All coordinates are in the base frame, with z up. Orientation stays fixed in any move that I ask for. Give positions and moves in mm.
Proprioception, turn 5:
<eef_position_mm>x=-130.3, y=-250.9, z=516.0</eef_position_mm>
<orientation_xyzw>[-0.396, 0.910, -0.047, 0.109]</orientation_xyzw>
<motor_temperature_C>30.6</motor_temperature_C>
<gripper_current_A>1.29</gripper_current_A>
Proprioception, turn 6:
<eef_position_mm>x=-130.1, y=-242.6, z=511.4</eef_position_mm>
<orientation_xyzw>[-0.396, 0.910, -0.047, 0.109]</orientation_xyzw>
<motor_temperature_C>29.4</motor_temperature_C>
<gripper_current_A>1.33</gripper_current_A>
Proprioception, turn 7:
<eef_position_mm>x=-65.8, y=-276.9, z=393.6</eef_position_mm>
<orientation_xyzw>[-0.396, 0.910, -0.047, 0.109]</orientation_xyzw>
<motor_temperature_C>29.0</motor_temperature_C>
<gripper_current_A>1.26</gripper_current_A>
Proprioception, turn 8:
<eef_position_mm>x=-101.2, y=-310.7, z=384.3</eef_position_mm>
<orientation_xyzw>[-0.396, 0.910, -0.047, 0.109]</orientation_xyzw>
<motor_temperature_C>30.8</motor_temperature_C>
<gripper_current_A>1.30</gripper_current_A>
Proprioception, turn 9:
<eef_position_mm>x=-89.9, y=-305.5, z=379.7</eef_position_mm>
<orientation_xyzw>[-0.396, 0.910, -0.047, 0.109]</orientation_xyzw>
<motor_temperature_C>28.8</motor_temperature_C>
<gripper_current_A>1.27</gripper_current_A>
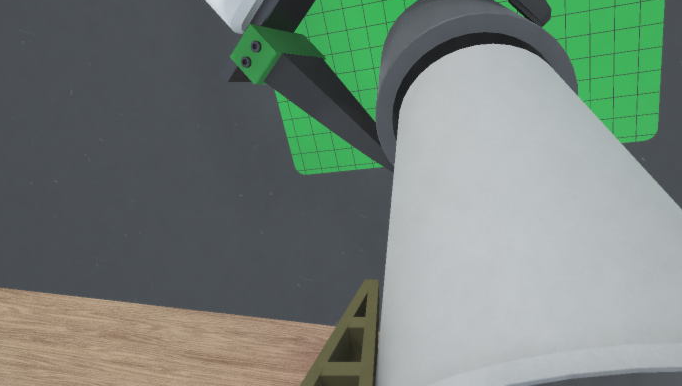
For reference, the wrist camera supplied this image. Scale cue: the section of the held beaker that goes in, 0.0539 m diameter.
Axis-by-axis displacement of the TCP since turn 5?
x=40.4, y=-54.6, z=-136.3
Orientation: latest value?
[-0.396, 0.910, -0.047, 0.109]
